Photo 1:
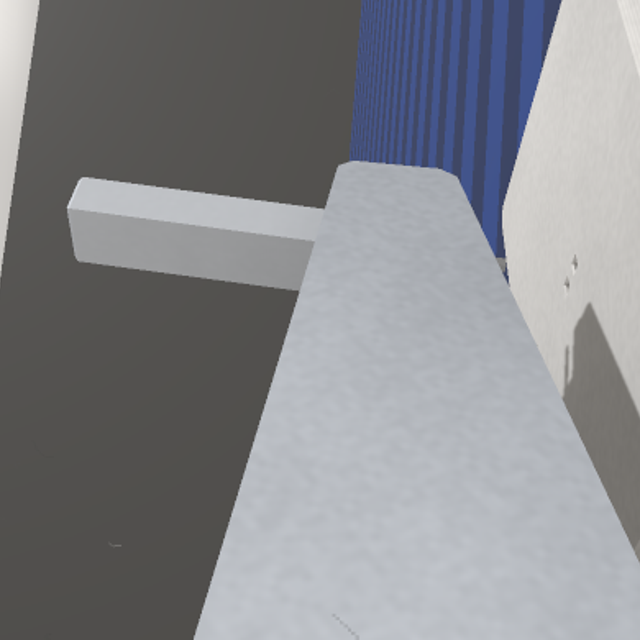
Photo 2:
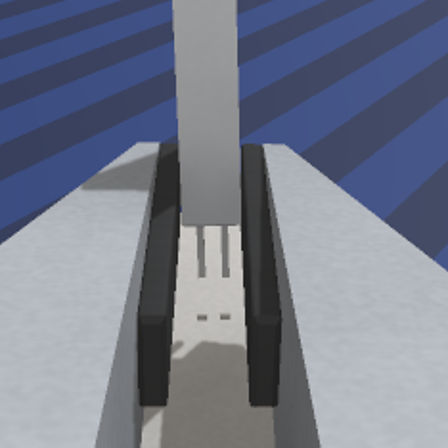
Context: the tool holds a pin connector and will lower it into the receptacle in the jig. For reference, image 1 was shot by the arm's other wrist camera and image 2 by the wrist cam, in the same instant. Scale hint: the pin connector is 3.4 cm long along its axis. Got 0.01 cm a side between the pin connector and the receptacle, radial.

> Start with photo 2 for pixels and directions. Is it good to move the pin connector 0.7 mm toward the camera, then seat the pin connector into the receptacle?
Not yet. That move goes the wrong way. Tilt the pin connector's tail end 2° right and 6° toward the camera, pivoting on its tip. Shift the pin connector 0.7 mm away from the camera. Then push it straight in.
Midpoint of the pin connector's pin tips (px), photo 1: [502, 276]
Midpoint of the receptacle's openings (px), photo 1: [570, 275]
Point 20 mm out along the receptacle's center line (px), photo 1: [321, 254]
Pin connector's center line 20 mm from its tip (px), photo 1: [253, 242]
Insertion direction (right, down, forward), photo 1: [0.99, 0.09, 0.09]
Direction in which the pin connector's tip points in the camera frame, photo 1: [0.99, 0.13, -0.01]
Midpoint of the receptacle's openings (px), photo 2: [213, 316]
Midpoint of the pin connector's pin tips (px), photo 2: [213, 276]
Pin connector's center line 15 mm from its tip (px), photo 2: [209, 141]
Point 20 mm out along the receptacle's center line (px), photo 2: [215, 149]
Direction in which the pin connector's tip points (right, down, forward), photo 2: [0.02, 0.95, 0.30]
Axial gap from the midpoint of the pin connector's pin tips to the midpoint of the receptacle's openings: 5.6 mm
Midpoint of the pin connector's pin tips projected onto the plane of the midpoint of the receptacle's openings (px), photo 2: [213, 320]
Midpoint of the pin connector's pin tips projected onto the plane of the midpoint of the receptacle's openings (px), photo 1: [571, 281]
